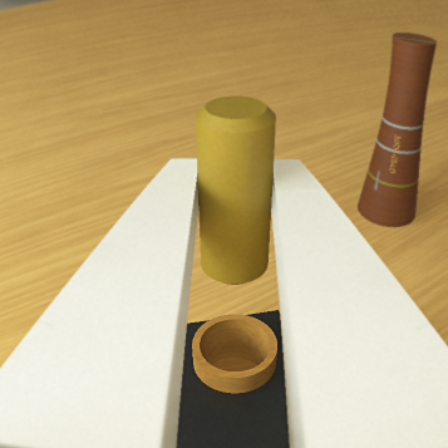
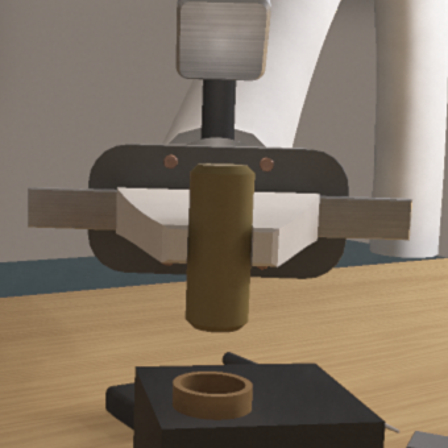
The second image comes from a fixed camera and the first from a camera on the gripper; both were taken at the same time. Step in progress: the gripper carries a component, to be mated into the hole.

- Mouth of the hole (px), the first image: [234, 344]
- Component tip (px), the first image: [234, 267]
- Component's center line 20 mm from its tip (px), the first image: [235, 200]
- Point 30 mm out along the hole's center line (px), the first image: [235, 255]
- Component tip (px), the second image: [216, 326]
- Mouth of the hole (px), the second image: [212, 383]
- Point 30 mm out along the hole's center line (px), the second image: [216, 278]
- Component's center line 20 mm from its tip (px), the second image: [219, 252]
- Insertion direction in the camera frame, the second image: [-0.03, 0.99, 0.15]
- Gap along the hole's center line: 19 mm
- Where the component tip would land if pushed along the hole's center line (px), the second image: [213, 394]
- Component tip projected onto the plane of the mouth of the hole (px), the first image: [234, 319]
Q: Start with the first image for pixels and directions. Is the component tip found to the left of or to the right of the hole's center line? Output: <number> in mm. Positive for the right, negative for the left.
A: 0
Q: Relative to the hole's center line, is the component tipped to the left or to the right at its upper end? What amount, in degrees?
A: 0.0 degrees
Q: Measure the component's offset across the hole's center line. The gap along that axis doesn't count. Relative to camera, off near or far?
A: Far
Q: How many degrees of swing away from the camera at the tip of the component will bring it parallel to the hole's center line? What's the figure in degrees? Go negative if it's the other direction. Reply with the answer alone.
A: 0.0
